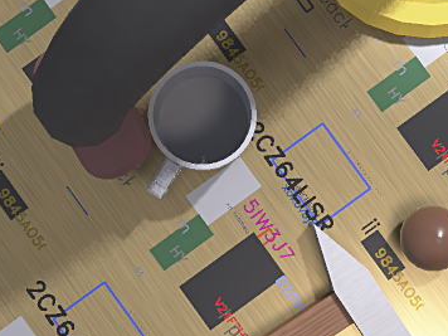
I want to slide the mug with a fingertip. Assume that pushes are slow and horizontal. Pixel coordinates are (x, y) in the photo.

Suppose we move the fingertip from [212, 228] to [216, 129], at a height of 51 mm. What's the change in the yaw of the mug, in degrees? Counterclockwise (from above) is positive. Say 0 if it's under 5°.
33

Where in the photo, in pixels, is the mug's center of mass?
[198, 126]

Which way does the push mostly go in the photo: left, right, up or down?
up
